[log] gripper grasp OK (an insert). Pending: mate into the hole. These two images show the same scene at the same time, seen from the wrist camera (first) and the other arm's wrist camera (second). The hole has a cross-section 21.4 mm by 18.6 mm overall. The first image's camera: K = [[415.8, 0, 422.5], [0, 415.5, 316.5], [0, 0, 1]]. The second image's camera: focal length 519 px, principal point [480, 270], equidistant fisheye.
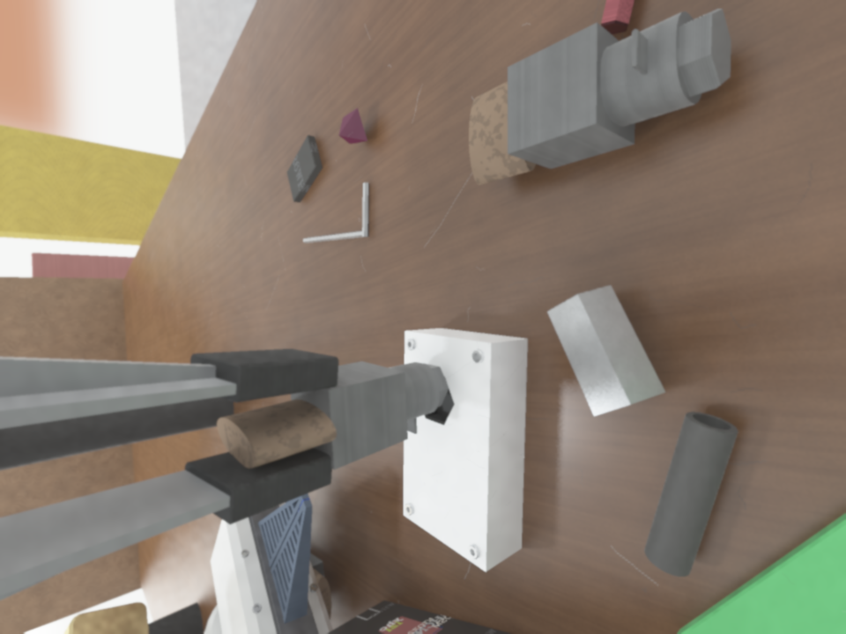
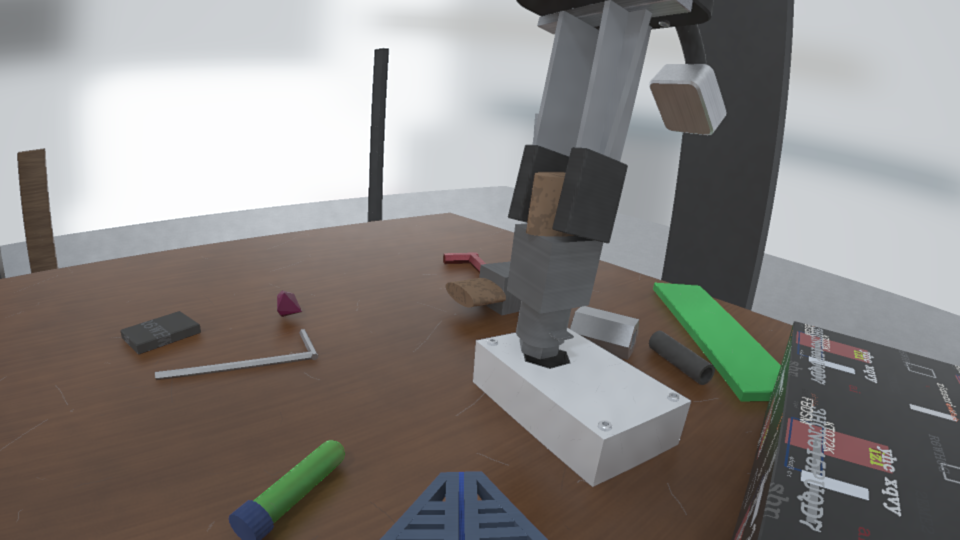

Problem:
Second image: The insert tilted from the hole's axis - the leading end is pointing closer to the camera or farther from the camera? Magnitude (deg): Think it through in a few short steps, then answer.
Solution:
If it were straight, the insert would be seen about 64° from end-on
It's seen about 62° from end-on
Its back end leans 64 - 62 = 2° closer to the camera, so its leading end points farther from the camera
So: 2° farther
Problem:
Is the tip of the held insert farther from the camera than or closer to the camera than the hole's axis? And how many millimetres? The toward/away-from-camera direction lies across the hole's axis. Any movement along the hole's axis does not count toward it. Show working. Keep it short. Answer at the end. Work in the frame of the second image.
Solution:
The second image: leading end at [537, 349], hole at [546, 356]
The first image: leading end at [433, 383], hole at [434, 398]
Let g be the gap along the axis, d the offset away from the second image's camera, and s the offset to the right in the second image
s ≈ -4.2 mm
In the second image it looks 2.8 mm out along the axis: 0.89 g + 0.45 d = 2.8
In the first image it looks -0.7 mm out along the axis: 0.76 g - 0.57 d - 0.32 s = -0.7
Solving: g = 0.8 mm, d = 4.6 mm
So: 4.6 mm farther
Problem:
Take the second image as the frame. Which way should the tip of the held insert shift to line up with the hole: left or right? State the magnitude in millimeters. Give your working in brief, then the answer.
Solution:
Leading end at [537, 349], hole at [546, 356]
Gap along the axis ≈ 0.8 mm
Pushed straight in, it lands at [537, 350]
Its miss has a component of 9.2 px left
Scale that way ≈ 2.2 px/mm
Offset = 9.2 / 2.2 = 4.2 mm
So: 4.2 mm right
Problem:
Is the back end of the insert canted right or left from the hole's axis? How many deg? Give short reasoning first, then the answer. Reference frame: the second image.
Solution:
Leading end at [537, 349]
50 mm back along its center line: [557, 245]
If it were straight, that would be at [550, 243]
The difference has a component of 7.1 px right
At about 2.36 px/mm, that's 7.1 / 2.36 = 3.0 mm
Its back end leans asin(3.0 / 50) = 3° that way, so its leading end points left
So: 3° right
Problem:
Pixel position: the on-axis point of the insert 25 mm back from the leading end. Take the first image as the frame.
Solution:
[385, 397]
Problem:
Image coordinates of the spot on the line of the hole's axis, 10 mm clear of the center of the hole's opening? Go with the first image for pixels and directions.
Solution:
[416, 402]
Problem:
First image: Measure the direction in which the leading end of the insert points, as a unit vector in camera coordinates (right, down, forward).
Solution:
[0.75, -0.11, 0.66]
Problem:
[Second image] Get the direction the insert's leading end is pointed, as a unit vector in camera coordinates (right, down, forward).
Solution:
[-0.12, 0.93, 0.35]
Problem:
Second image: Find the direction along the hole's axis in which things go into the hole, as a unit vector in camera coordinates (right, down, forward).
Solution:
[-0.07, 0.95, 0.31]
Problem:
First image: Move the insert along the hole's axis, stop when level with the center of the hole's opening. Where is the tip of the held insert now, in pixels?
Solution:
[434, 383]
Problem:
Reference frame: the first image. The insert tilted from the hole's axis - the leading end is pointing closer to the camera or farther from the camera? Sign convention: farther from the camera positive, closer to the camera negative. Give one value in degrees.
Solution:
0
